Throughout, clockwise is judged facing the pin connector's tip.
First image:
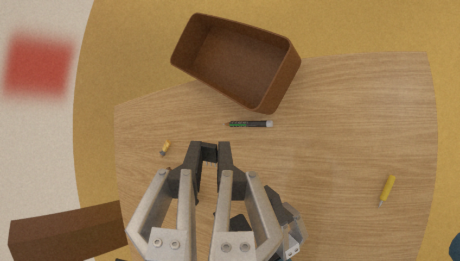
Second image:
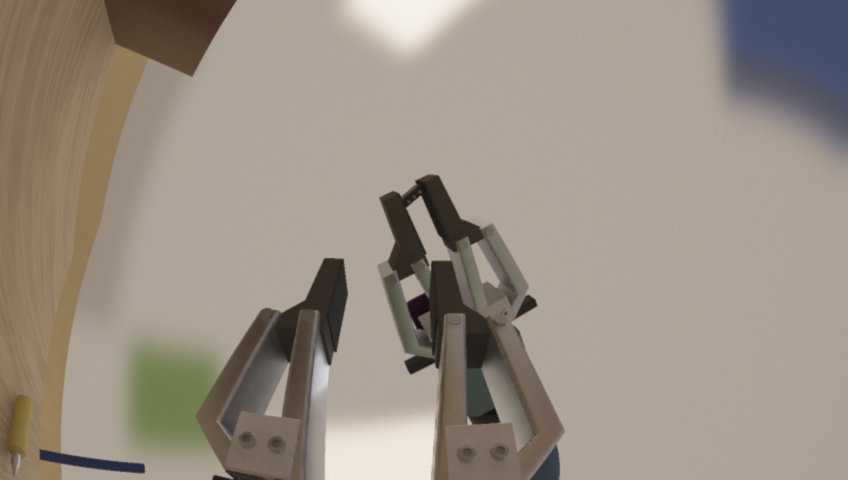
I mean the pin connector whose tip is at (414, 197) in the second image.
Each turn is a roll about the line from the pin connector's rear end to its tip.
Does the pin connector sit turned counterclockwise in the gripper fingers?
yes

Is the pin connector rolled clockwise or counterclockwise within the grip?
counterclockwise
